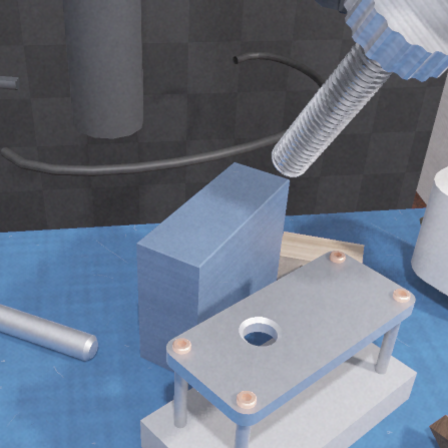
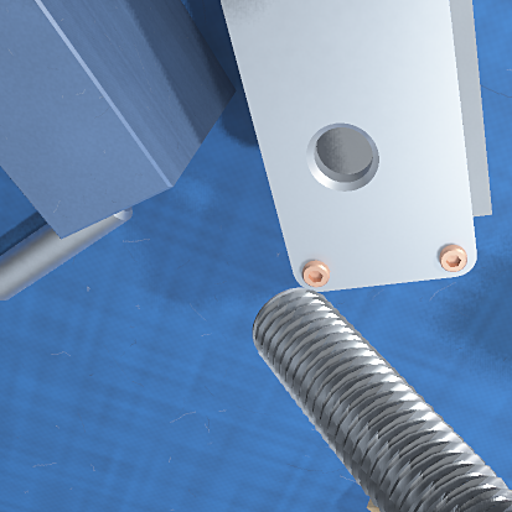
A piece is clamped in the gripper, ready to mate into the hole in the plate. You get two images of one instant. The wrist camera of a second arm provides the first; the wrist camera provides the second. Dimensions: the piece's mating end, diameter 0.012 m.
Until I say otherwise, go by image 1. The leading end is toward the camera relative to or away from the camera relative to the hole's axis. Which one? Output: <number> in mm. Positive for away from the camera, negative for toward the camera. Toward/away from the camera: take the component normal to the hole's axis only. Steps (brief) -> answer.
Image 1: leading end at (288,160), hole at (260,331)
Image 2: leading end at (290,323), hole at (342,158)
Let g be the gap along the axis, d the offset away from image 1's camera, and s the offset to the right in image 1
s ≈ 2.3 mm
In image 1 it looks 52.2 mm out along the axis: 0.74 g + 0.67 d = 52.2
In image 2 it looks -1.7 mm across the axis (right is positive): -0.89 d + 0.45 s = -1.7
Solving: g = 67.8 mm, d = 3.1 mm
=> 3.1
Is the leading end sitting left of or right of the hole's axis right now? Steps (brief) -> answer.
Leading end at (288,160), hole at (260,331)
Gap along the axis ≈ 67.4 mm
Pushed straight in, it lands at (267,326)
Its miss has a component of 6.2 px right
Scale that way ≈ 2.76 px/mm
Offset = 6.2 / 2.76 = 2.2 mm
=> right
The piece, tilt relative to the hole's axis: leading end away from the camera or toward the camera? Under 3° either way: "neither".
away
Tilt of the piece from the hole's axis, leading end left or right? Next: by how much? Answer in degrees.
21° left
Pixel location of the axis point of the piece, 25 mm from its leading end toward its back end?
(328,112)
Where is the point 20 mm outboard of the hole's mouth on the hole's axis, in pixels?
(265,288)
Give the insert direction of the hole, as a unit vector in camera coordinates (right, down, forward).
[-0.04, 0.77, 0.64]
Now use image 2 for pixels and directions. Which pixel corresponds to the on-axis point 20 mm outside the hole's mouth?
(333,198)
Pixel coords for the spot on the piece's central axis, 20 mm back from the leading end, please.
(360,403)
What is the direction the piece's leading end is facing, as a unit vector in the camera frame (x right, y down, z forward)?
[-0.54, -0.46, 0.70]
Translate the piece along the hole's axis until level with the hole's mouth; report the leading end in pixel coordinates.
(338,141)
